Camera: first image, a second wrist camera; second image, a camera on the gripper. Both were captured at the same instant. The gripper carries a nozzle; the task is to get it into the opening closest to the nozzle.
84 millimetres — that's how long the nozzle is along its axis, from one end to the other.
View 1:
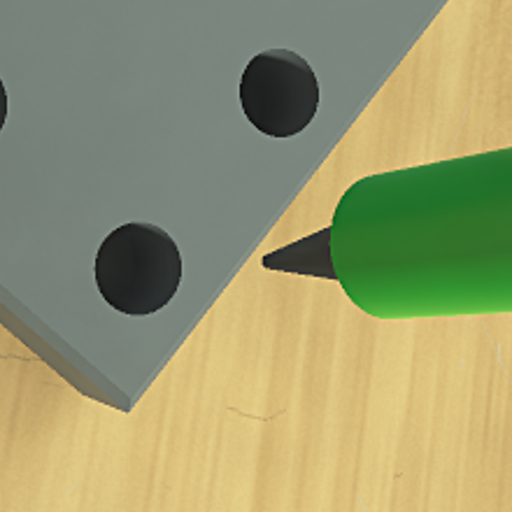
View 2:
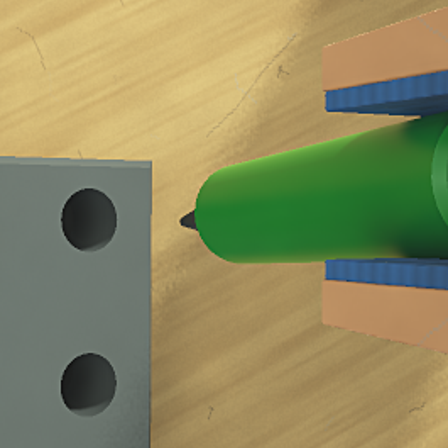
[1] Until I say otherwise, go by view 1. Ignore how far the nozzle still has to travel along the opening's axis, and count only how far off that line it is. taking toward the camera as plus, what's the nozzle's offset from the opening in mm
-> -1.7 mm
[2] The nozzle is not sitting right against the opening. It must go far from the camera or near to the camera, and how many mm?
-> Near to the camera, by 1.7 mm.
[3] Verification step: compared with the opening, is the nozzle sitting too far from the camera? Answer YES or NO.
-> YES
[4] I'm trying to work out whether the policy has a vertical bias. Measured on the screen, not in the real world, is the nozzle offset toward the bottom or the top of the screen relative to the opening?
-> Top
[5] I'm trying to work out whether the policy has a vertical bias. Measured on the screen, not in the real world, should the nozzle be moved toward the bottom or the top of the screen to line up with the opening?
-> Bottom
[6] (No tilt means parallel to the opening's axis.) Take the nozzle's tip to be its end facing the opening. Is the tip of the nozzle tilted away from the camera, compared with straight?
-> No
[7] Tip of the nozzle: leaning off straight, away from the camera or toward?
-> Toward
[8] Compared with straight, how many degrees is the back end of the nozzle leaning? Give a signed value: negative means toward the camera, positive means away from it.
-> +9°
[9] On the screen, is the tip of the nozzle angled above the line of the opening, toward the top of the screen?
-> No
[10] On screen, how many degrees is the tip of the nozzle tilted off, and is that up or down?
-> 7°, down
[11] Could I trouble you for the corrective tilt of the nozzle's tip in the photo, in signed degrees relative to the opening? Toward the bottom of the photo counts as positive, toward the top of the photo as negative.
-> -7°
